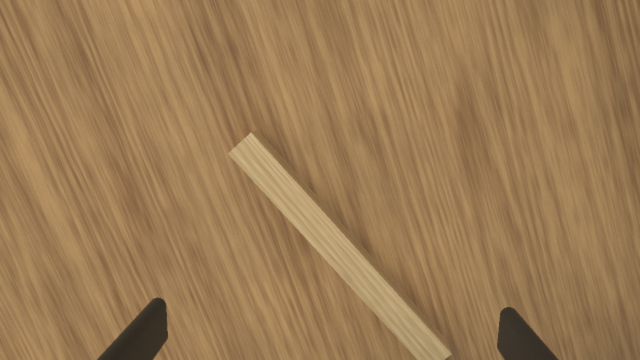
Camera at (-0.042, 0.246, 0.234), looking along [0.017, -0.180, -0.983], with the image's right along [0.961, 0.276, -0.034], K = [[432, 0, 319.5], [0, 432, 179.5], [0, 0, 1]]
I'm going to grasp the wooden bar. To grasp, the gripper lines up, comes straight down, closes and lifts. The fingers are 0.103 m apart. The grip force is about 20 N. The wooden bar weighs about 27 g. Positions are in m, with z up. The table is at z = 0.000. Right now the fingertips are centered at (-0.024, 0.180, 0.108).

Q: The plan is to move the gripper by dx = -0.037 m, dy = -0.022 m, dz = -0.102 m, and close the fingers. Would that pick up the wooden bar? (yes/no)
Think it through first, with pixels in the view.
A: Open fingertips: (165, 246) and (350, 250)
Their height above the table: 0.006 m
Way in: a finger hits the wooden bar at (355, 269).
Answer: no

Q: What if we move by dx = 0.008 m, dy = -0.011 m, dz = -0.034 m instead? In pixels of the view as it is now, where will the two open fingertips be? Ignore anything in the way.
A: (215, 307) and (475, 314)

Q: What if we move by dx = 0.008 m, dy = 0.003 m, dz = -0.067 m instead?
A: (241, 248) and (462, 253)

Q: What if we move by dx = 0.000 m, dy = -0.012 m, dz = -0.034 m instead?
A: (194, 302) and (454, 309)

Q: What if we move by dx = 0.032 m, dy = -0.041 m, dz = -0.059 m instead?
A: (263, 352) and (484, 359)
